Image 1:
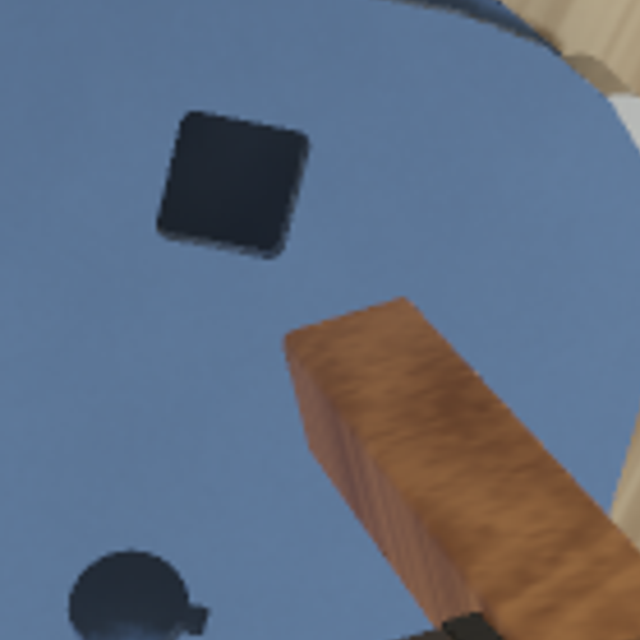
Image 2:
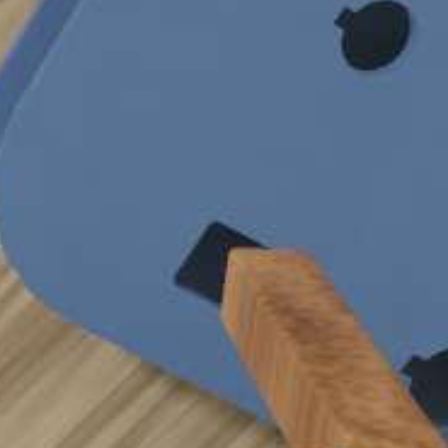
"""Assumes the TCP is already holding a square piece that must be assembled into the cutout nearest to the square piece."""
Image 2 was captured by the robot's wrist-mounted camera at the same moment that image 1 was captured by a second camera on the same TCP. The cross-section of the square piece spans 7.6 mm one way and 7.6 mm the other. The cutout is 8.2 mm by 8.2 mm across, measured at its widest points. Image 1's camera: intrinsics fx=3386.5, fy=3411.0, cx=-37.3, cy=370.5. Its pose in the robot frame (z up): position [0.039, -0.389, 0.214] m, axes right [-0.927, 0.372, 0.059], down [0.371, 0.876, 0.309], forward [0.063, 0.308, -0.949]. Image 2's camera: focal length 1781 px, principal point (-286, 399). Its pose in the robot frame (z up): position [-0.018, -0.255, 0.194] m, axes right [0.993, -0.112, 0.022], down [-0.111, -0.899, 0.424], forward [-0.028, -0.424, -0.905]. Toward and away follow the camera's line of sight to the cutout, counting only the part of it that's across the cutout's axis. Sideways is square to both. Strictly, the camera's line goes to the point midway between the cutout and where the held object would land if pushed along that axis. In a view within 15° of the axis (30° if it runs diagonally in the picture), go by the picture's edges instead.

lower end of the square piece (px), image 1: (360, 377)
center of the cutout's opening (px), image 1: (232, 185)
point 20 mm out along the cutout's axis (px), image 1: (281, 279)
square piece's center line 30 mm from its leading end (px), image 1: (507, 559)
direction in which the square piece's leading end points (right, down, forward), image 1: [-0.12, -0.28, 0.95]
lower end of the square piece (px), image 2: (264, 286)
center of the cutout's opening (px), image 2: (222, 267)
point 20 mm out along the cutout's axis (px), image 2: (280, 340)
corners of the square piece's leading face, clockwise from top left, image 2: (229, 248), (310, 249), (298, 323), (219, 321)
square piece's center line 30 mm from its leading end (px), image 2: (351, 425)
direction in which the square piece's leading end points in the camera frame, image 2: [0.04, -0.43, 0.90]
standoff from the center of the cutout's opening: 21 mm
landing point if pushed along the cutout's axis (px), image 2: (203, 212)
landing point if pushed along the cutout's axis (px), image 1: (301, 268)
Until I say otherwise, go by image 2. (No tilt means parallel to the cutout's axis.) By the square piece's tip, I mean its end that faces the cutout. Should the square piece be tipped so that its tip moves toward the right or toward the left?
Its tip should move toward the left.
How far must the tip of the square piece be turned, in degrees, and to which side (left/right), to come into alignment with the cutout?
4 degrees, left
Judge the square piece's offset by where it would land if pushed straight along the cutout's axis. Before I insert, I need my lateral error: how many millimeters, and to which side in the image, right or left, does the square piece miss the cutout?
3 mm, left
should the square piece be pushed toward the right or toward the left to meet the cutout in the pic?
toward the right
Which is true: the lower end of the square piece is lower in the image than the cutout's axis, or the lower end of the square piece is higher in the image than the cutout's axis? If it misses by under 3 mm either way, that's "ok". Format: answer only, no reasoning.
higher
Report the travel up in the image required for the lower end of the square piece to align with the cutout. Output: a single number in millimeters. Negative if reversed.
-6
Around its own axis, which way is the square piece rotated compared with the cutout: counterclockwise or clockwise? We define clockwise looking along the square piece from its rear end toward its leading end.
counterclockwise
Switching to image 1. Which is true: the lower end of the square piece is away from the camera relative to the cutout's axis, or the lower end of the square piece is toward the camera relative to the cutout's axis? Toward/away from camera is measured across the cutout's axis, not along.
away
